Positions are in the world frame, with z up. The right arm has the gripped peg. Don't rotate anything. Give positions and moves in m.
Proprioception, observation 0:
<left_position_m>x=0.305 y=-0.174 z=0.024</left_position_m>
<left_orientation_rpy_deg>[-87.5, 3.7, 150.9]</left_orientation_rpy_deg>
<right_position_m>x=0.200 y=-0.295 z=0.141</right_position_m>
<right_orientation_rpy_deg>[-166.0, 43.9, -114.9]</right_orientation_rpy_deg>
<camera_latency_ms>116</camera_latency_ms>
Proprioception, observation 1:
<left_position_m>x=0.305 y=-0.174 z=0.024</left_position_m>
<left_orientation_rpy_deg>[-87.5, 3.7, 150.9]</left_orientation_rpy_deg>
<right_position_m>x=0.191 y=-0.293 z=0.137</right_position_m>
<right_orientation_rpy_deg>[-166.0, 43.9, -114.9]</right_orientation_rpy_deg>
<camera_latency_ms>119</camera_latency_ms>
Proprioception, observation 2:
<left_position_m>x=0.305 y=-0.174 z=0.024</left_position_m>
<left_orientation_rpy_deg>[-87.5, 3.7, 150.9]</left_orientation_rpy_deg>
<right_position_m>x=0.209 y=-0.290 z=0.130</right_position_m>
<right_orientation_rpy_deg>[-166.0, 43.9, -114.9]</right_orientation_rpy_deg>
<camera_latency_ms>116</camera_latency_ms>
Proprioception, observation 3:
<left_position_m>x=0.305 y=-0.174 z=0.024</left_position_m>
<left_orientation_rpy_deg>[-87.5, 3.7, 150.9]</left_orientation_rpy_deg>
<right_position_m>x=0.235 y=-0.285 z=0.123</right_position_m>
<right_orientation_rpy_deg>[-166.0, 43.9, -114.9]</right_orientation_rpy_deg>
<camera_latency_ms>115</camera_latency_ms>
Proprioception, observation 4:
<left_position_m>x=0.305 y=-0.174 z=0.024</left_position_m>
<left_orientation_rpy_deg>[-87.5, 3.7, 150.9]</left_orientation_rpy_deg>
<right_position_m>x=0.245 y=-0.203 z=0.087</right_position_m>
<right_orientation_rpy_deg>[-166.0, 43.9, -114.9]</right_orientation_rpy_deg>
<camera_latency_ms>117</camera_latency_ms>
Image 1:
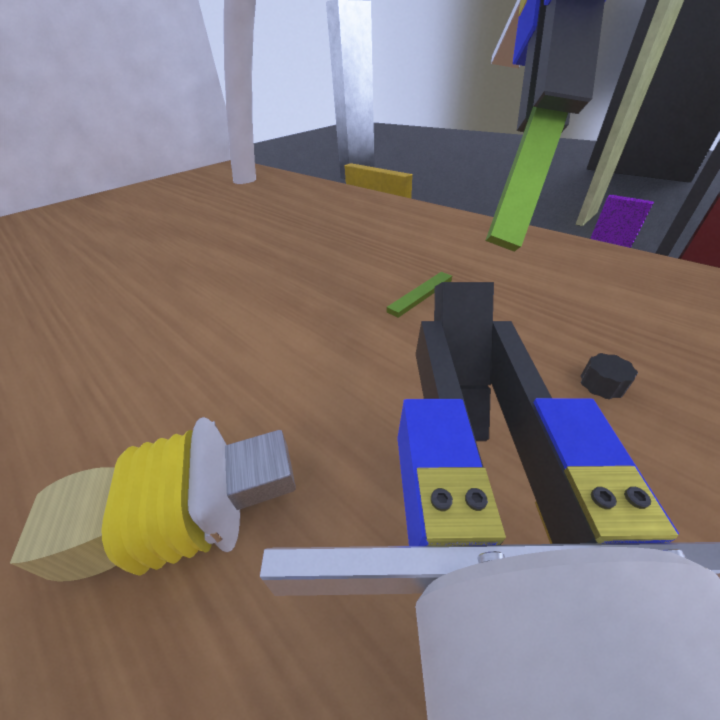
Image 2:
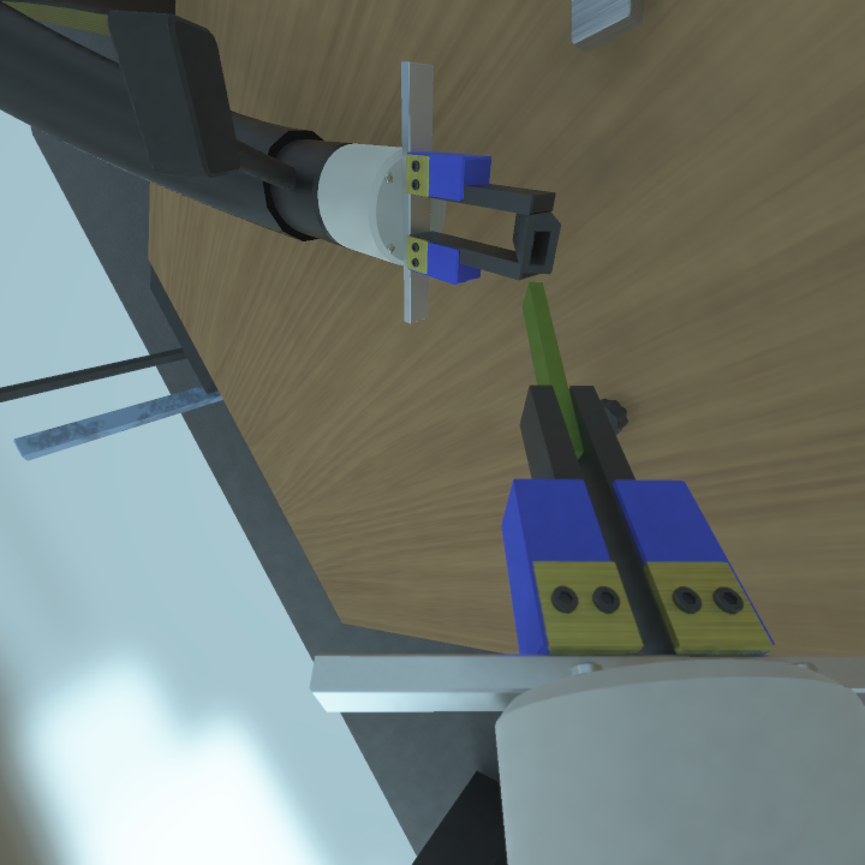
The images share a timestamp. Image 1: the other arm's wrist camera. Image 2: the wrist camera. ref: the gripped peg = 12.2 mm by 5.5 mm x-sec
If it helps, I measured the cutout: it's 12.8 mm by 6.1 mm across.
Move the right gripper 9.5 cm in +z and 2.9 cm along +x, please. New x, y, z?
x=0.274 y=-0.203 z=0.182
